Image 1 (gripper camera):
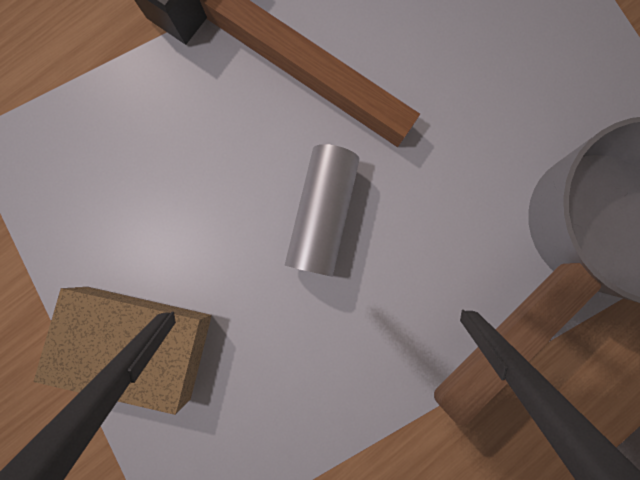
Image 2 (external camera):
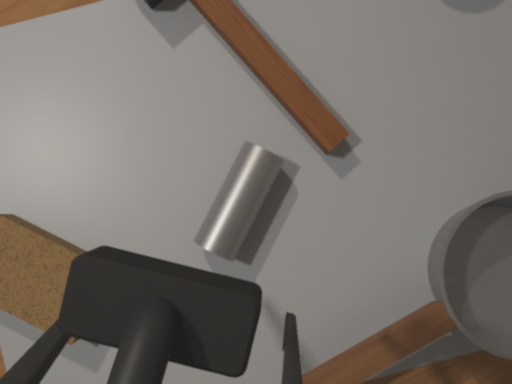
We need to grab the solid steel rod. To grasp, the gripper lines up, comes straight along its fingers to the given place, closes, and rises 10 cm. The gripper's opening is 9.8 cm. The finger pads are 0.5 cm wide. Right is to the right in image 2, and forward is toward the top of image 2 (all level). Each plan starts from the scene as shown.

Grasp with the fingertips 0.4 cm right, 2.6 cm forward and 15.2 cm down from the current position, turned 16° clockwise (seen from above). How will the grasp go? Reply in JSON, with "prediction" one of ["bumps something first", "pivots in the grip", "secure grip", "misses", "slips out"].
{"prediction": "bumps something first"}

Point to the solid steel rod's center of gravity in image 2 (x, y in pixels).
(238, 201)

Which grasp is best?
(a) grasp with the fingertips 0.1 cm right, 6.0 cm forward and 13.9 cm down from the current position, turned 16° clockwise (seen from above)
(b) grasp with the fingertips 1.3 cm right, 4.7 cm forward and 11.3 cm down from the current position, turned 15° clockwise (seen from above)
(a)

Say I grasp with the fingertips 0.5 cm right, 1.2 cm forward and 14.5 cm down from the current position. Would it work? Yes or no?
No

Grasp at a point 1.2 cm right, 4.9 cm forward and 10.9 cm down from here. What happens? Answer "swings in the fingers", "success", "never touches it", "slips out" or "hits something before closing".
never touches it

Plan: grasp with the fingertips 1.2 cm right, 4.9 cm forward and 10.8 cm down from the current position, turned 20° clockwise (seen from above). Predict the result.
The fingers miss it, and close on air.

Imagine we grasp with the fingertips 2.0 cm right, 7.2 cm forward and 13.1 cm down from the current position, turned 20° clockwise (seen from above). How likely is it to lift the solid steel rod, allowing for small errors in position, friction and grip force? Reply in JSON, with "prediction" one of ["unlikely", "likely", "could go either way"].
{"prediction": "could go either way"}
